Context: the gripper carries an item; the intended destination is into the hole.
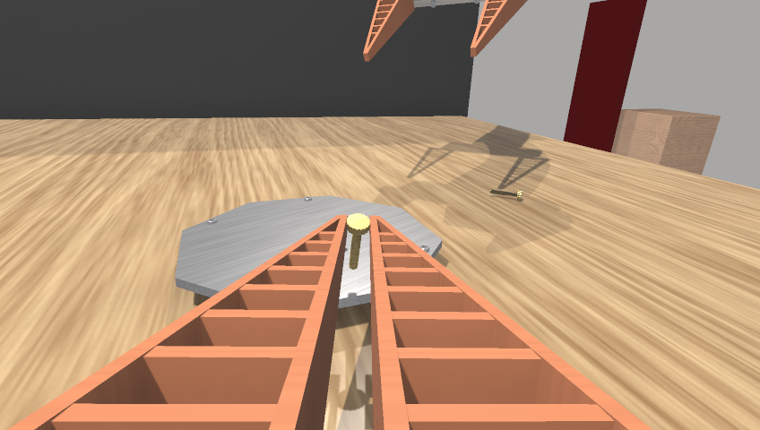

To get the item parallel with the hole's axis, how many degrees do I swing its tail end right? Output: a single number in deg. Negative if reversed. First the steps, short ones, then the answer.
Lower end at [353, 266]
20 mm back along its center line: [358, 222]
If it were straight, that would be at [353, 209]
The difference has a component of 4.2 px right
At about 3.29 px/mm, that's 4.2 / 3.29 = 1.3 mm
Its tail end leans asin(1.3 / 20) = 4° that way, so its lower end points left
Answer: -4
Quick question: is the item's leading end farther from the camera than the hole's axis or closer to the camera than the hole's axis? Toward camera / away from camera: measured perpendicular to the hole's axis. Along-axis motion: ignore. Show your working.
Lower end at [353, 266], hole at [342, 249]
Gap along the axis ≈ 7.0 mm
Pushed straight in, it lands at [353, 284]
Its miss has a component of 35.2 px closer to the camera
Scale that way ≈ 1.28 px/mm
Offset = 35.2 / 1.28 = 27.5 mm
Answer: Closer
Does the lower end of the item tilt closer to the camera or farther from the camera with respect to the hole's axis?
Farther
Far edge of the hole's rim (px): [342, 247]
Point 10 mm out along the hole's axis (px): [342, 226]
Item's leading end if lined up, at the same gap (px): [342, 233]
